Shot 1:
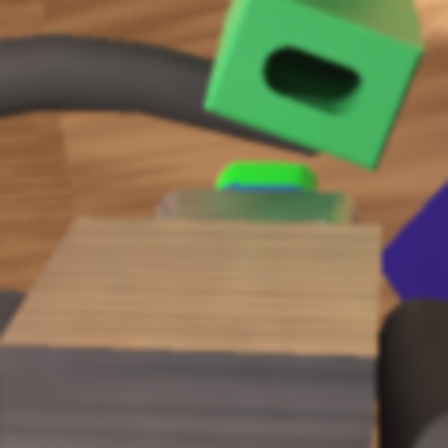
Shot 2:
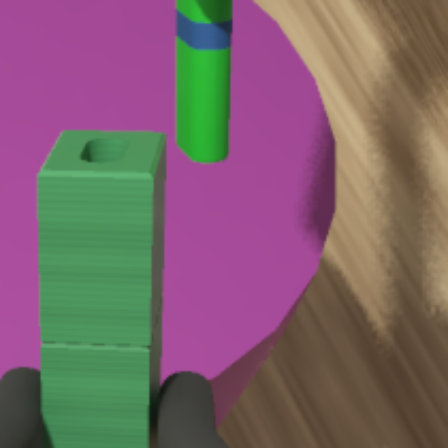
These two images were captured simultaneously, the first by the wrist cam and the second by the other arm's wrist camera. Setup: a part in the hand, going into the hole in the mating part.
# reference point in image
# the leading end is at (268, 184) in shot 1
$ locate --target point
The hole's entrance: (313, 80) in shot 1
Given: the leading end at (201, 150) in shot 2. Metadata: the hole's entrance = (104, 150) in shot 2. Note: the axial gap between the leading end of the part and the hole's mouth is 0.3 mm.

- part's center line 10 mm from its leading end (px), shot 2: (203, 35)
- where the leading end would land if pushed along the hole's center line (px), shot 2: (201, 153)
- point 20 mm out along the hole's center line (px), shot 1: (311, 131)
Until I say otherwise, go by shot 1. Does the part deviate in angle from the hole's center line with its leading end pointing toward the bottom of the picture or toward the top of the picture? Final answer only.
down
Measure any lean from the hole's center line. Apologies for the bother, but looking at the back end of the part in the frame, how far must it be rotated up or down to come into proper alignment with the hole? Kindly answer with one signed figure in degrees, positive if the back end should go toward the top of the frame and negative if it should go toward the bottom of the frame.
-2°
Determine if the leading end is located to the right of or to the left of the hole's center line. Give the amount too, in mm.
left, 3 mm
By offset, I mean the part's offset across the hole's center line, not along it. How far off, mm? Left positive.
3 mm
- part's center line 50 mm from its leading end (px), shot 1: (226, 334)
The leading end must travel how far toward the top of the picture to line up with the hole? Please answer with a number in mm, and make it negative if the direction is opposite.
+8
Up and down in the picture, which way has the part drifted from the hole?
Down
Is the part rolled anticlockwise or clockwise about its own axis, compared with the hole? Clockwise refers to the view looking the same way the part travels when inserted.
anticlockwise
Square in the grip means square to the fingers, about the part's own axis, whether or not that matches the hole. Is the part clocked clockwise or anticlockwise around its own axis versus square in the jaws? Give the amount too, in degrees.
0°
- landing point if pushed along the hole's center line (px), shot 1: (268, 183)
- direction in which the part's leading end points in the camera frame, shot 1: [0.13, -0.34, 0.93]
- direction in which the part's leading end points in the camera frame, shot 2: [0.05, 0.86, 0.51]
